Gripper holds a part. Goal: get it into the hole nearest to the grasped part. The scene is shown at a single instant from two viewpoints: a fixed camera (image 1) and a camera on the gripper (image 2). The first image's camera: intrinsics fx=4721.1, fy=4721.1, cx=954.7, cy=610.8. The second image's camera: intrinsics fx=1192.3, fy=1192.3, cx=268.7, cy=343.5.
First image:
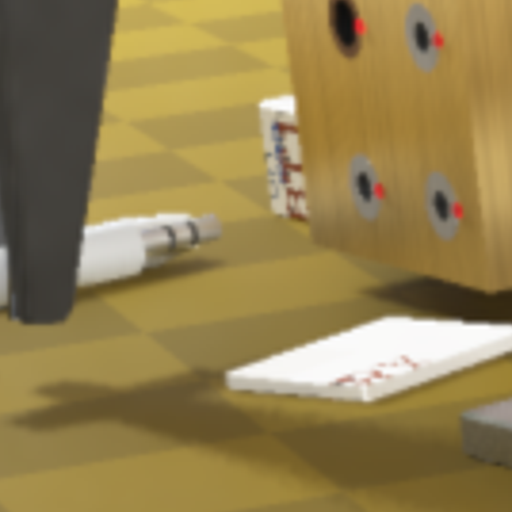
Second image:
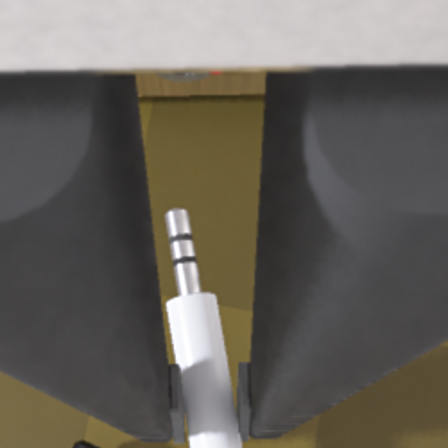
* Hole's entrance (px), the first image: [364, 187]
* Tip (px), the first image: [217, 226]
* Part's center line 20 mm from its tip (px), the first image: [90, 255]
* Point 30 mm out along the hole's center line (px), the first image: [165, 226]
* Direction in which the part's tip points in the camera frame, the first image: [0.74, -0.25, 0.62]
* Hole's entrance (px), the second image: [183, 69]
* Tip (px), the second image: [175, 210]
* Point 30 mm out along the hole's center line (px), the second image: [188, 260]
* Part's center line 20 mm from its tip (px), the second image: [197, 339]
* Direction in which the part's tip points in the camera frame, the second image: [-0.18, -0.97, 0.17]
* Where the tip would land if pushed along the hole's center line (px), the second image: [172, 74]
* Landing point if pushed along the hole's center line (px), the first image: [360, 198]
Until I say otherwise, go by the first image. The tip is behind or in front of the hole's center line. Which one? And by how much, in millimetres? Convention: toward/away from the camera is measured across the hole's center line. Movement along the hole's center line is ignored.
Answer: Behind, 2.1 mm
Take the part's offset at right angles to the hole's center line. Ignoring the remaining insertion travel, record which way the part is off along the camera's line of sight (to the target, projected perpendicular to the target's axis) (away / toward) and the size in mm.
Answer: Away, 2.1 mm
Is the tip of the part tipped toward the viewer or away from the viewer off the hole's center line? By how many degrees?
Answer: Away, 8°
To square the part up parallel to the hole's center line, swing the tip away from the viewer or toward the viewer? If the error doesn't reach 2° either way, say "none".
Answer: Toward
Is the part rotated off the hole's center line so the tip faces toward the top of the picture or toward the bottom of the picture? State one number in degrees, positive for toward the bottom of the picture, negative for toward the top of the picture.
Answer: -2
